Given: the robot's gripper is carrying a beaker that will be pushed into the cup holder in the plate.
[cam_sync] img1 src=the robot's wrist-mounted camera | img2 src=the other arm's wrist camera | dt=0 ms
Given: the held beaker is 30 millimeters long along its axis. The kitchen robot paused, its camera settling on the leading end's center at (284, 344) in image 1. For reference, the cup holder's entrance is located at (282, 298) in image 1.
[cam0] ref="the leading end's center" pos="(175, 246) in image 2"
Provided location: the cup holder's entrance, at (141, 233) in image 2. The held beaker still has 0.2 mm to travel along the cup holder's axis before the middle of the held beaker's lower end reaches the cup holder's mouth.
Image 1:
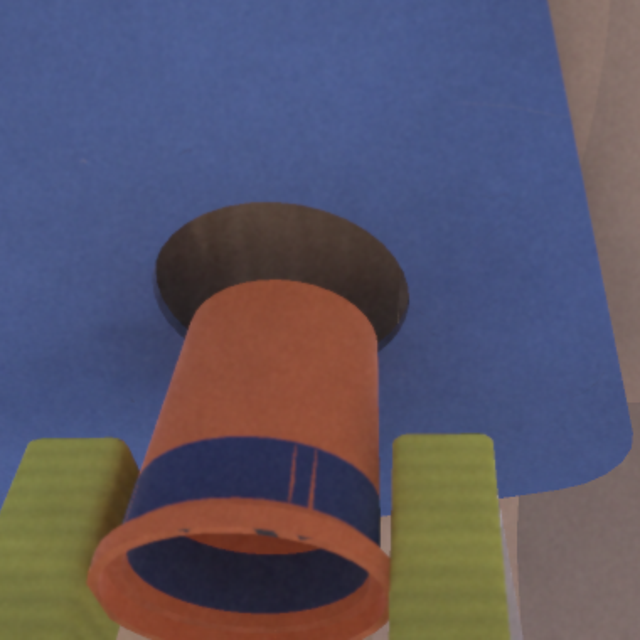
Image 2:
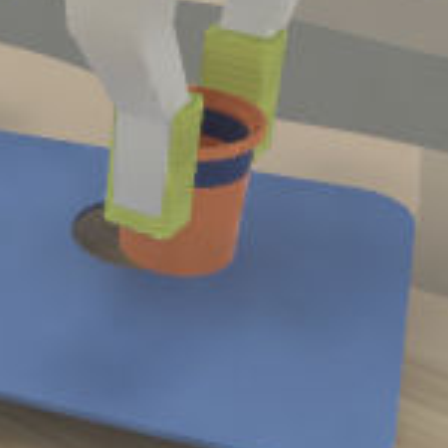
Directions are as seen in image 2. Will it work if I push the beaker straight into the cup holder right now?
No. Shift the beaker 7 mm to the left and 4 mm away from the viewer. Then slide it straight in.
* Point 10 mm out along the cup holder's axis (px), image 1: (270, 368)
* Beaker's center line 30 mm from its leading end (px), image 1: (245, 596)
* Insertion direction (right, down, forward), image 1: [-0.01, -0.66, 0.75]
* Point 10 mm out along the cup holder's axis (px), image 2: (145, 192)
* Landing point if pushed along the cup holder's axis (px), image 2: (175, 246)
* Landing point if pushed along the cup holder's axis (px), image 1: (284, 343)
